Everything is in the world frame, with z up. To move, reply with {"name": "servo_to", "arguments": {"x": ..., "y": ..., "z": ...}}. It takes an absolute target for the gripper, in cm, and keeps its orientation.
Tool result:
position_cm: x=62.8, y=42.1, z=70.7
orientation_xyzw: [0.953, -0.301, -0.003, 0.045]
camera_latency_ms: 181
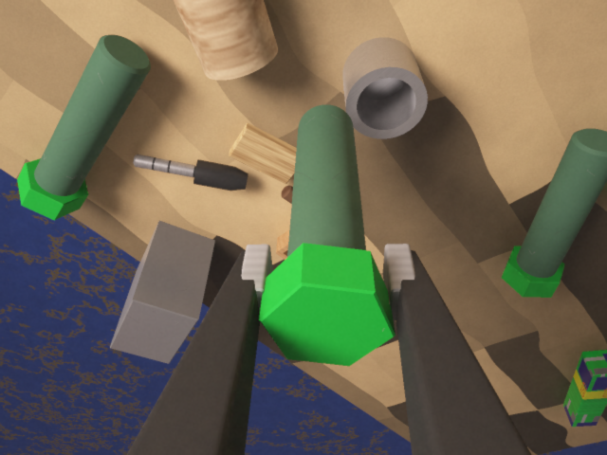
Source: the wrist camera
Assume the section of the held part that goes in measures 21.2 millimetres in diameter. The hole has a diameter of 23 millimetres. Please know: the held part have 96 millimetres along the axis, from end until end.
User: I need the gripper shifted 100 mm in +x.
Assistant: {"name": "servo_to", "arguments": {"x": 72.8, "y": 42.1, "z": 70.7}}
